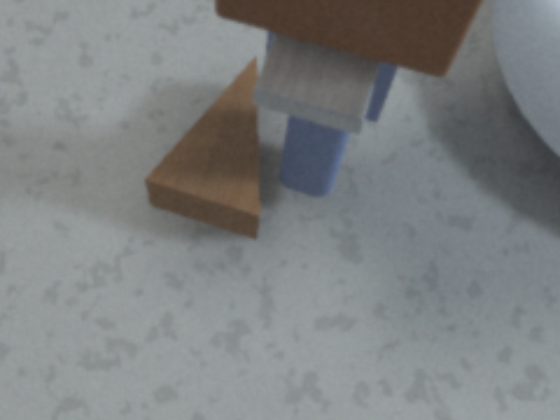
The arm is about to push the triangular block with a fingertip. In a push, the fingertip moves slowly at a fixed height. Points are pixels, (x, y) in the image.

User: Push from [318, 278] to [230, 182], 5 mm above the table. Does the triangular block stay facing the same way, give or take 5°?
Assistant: No
